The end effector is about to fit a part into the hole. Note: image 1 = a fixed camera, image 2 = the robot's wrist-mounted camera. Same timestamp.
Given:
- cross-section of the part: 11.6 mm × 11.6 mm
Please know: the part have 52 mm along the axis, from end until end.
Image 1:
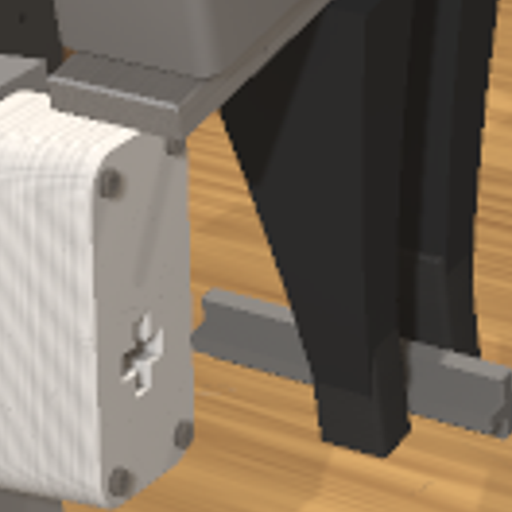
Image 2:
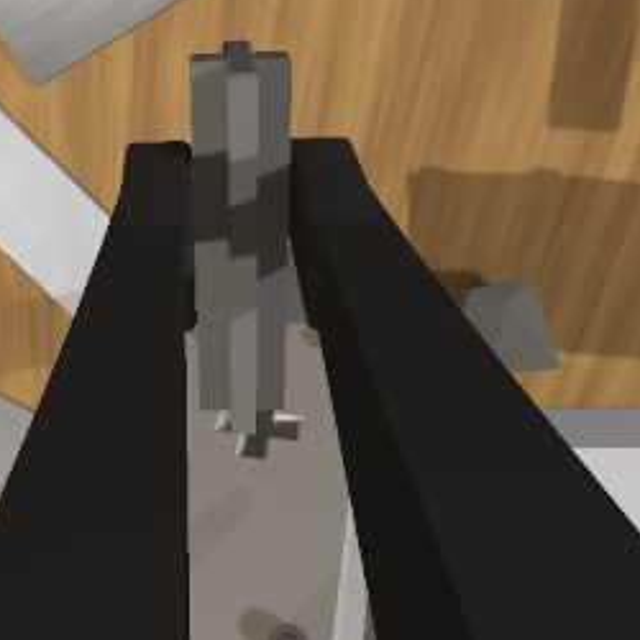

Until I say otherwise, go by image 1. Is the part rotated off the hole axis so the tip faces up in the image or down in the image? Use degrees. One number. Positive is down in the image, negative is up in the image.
-5

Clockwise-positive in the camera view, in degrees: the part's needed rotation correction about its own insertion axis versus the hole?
16°

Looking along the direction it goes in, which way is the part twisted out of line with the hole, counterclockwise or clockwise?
It's twisted 16° counterclockwise out of line.

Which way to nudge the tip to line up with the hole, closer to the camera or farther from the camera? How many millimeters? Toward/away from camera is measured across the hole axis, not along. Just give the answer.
3.6 mm farther

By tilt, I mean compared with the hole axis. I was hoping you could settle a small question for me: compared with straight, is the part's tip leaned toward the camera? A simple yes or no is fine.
No

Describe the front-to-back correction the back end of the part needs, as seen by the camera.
Leaning away from the camera

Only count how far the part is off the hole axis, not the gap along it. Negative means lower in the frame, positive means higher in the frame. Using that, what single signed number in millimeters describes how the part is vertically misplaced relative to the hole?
+7.1 mm

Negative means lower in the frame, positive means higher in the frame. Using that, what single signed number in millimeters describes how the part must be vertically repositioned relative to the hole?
-7.1 mm
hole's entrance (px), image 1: [142, 355]
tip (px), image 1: [209, 321]
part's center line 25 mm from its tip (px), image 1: [350, 360]
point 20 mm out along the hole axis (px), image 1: [258, 375]
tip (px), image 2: [241, 404]
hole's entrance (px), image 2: [258, 423]
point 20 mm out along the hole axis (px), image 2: [243, 321]
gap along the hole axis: 12.1 mm
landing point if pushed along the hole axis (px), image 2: [250, 465]
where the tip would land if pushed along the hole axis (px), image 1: [140, 310]
